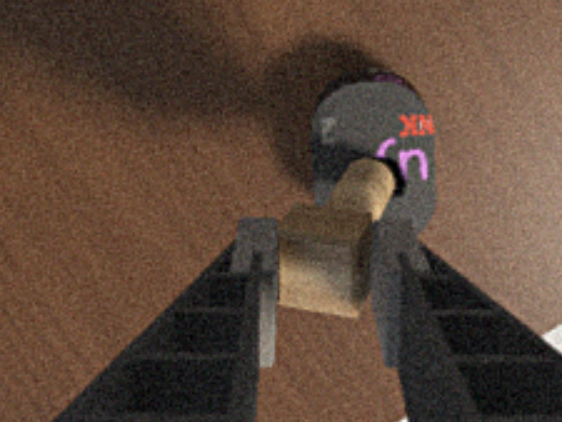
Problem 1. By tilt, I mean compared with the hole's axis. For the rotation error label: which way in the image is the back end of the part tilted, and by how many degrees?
Left, 16°
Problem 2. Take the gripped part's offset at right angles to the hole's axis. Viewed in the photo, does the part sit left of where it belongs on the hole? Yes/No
Yes
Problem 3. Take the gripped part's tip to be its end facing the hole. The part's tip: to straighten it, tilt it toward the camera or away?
Away, by 7°.
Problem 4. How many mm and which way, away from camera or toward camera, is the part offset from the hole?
1.2 mm toward the camera.
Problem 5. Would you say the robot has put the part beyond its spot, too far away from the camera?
No
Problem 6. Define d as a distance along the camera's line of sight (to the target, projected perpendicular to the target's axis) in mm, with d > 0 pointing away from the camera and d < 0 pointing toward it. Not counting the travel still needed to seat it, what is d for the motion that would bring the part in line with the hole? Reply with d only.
1.2
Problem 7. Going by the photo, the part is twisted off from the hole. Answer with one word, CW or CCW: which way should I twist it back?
CCW
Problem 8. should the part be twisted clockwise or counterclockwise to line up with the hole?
counterclockwise
